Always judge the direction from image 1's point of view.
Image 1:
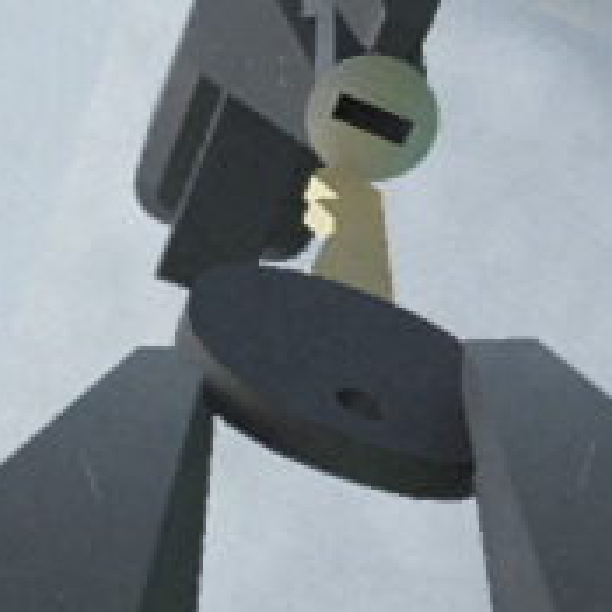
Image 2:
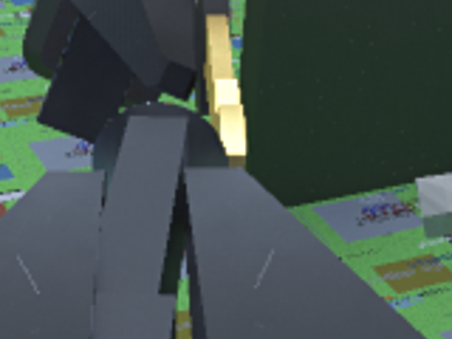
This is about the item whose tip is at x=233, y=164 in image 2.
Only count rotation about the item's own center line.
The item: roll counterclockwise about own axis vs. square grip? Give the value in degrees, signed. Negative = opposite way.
-23

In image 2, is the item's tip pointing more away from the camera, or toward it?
toward
